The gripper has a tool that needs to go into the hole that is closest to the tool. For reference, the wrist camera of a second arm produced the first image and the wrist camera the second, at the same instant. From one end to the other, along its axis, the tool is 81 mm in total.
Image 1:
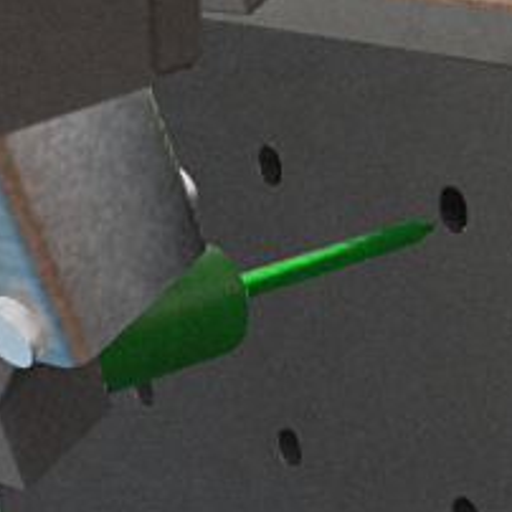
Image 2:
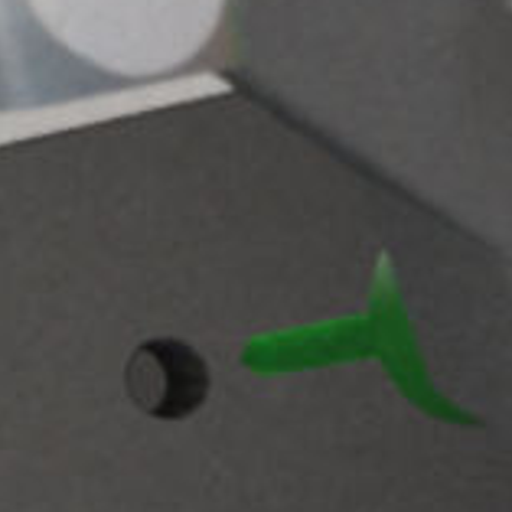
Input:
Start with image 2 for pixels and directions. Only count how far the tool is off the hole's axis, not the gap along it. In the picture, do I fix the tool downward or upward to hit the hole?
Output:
Fix it downward in the picture.
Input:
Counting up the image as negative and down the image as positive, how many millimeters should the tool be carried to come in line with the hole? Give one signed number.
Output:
+1.1 mm
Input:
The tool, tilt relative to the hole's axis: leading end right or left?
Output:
left
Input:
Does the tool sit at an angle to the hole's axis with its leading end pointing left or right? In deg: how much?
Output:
12° left
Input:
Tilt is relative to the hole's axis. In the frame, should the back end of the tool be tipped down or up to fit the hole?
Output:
down
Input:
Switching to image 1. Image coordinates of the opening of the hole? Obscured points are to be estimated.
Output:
[452, 209]
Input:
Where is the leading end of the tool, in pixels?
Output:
[435, 224]
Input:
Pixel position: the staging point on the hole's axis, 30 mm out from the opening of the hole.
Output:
[187, 269]
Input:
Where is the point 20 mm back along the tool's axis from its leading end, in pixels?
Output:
[287, 272]
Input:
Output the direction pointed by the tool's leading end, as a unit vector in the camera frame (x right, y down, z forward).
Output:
[0.69, -0.30, 0.66]
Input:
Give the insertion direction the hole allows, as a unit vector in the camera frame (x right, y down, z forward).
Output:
[0.82, -0.25, 0.51]
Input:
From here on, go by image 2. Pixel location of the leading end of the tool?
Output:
[242, 359]
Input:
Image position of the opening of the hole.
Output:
[168, 379]
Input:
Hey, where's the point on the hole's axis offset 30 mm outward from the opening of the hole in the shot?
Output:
[248, 374]
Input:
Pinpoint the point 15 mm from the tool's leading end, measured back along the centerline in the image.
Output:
[343, 341]
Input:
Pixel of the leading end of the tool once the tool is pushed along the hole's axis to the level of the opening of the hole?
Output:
[229, 361]
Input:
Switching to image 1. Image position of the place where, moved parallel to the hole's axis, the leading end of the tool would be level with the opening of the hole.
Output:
[476, 214]
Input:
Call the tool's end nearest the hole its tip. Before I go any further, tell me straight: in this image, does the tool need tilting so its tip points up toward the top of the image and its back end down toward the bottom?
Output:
No
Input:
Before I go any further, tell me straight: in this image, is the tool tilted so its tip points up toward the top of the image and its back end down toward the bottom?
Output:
Yes
